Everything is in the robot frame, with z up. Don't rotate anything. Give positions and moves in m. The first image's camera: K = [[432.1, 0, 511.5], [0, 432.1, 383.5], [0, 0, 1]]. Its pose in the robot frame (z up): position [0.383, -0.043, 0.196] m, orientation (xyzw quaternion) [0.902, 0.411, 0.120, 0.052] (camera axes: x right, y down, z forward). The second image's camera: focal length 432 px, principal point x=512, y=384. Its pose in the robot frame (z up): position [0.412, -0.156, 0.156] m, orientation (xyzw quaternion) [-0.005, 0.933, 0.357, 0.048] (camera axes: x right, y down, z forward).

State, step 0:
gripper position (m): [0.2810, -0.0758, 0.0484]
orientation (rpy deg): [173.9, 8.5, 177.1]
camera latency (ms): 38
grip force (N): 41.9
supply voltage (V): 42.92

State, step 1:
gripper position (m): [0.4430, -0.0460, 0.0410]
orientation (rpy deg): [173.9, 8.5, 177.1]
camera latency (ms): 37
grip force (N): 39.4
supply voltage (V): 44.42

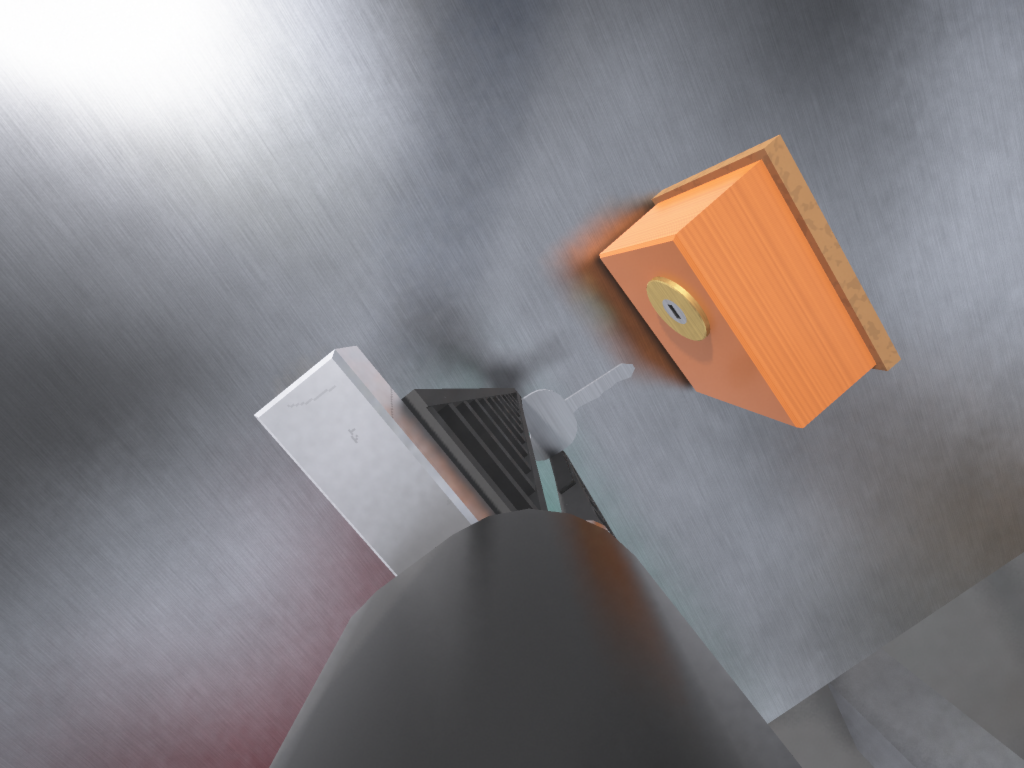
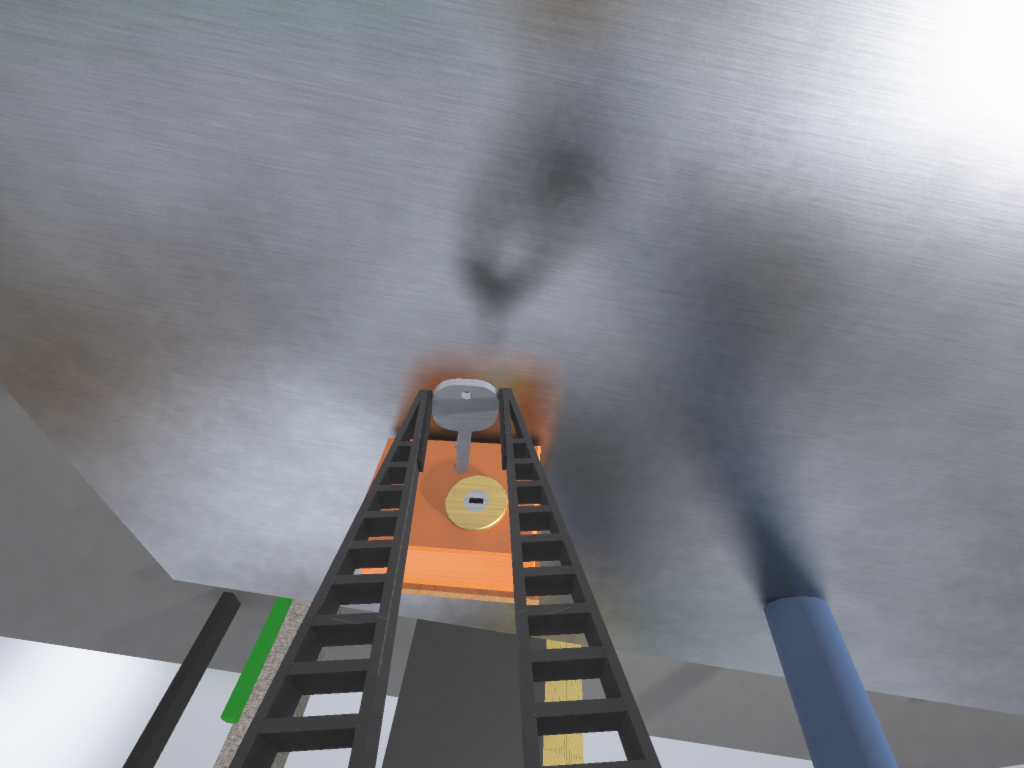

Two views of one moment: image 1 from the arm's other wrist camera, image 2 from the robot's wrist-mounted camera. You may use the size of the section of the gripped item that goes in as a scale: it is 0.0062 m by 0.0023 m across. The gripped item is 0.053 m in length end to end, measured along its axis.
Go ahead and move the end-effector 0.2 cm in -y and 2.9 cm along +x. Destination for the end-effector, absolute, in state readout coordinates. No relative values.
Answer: [0.4720, -0.0480, 0.0410]

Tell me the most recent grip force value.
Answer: 39.4 N
